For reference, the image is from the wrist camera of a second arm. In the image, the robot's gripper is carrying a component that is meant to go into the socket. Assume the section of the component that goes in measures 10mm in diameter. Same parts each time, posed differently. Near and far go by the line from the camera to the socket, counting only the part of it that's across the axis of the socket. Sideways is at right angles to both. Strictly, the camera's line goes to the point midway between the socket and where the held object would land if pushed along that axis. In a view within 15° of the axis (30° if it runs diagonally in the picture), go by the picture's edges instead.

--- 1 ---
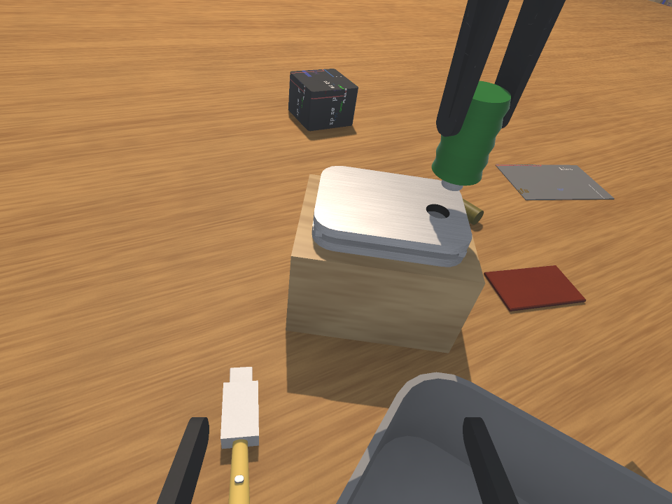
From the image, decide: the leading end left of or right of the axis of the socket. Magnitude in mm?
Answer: right, 1.9 mm

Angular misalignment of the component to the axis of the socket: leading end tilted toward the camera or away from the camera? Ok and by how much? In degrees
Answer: away, 2°

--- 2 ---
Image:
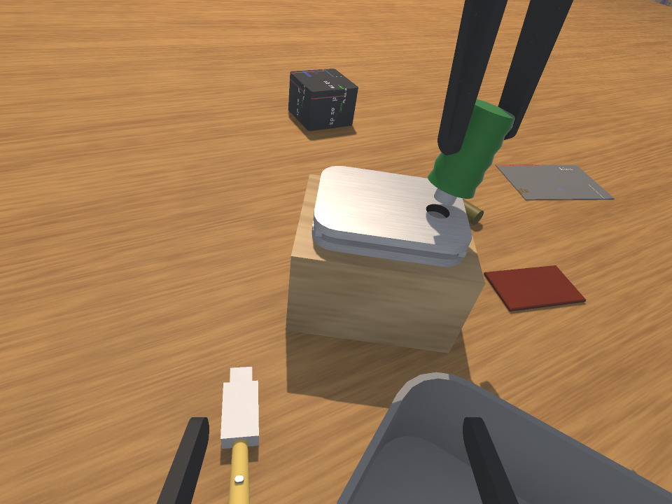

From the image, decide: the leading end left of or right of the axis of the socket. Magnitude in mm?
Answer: right, 0.7 mm

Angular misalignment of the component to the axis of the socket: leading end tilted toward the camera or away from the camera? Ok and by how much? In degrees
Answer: toward, 11°

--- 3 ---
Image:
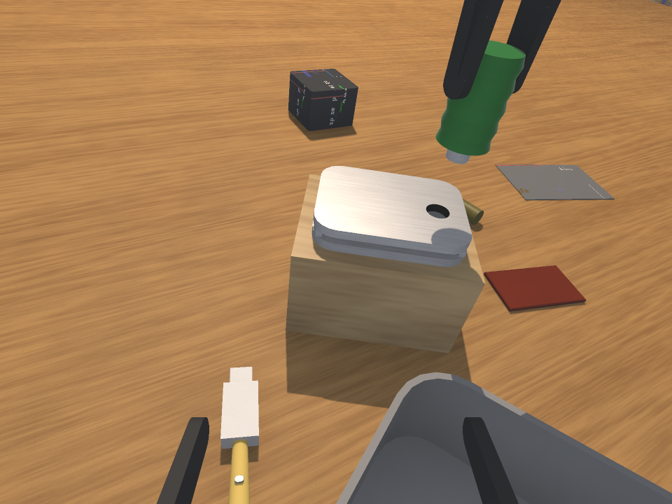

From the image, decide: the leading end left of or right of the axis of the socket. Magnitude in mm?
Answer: 0.0 mm

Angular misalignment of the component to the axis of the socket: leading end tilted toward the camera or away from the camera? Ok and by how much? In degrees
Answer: 0°
